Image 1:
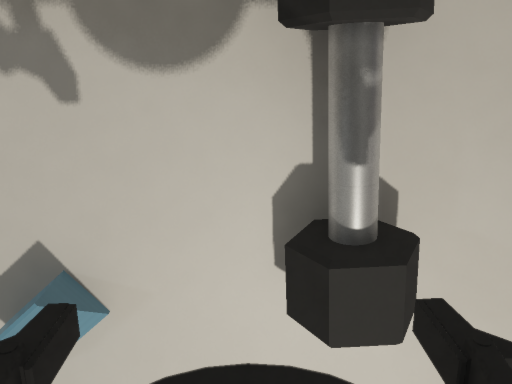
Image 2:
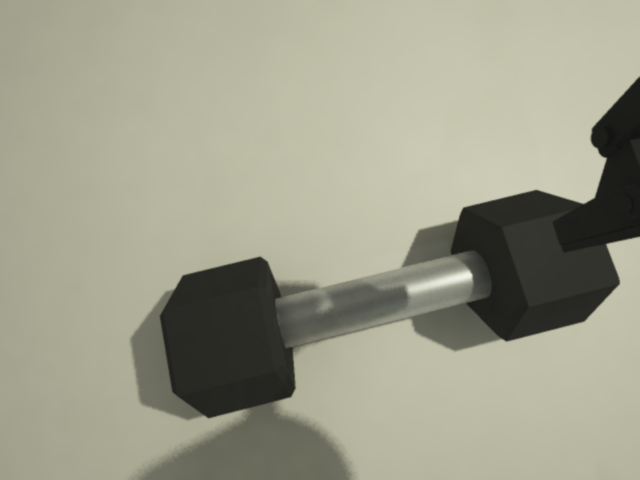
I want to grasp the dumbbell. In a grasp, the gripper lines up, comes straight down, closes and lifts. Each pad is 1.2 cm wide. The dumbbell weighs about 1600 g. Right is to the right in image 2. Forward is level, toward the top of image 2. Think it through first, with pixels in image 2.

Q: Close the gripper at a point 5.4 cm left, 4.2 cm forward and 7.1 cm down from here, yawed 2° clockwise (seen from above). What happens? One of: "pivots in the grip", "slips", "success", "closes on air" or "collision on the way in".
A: Open fingertips: (365, 184) and (408, 419)
Their height above the table: 3.9 cm
Way in: clear.
The fingers overlap it by 0.2 cm from their tips.
They meet a corner or a slope.
That's too steep for friction to hold.
Answer: slips
